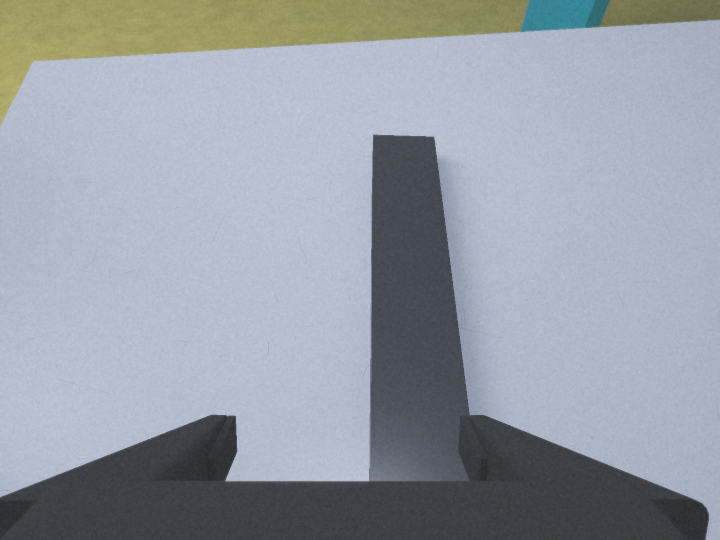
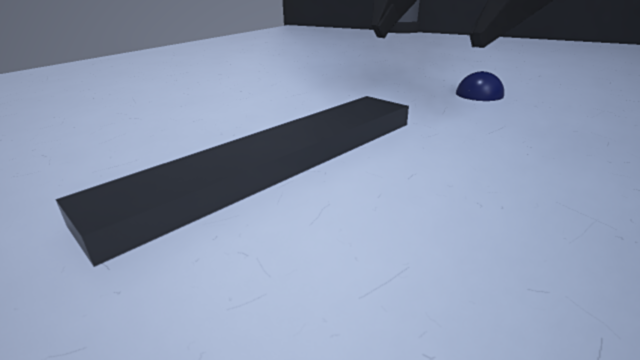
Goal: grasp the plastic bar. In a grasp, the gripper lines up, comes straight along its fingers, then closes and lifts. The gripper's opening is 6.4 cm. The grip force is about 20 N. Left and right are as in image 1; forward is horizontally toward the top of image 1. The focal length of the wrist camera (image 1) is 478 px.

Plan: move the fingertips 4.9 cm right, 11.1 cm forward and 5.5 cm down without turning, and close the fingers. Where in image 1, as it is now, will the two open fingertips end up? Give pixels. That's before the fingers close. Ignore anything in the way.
(384, 260) and (506, 261)

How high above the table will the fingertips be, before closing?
1.0 cm

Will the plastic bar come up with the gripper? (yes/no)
no

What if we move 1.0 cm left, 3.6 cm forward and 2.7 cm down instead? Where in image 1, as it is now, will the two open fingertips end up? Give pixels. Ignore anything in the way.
(238, 365) and (407, 366)

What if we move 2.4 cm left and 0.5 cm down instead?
(158, 439) and (375, 439)

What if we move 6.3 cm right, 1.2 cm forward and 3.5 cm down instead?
(432, 438) and (607, 438)
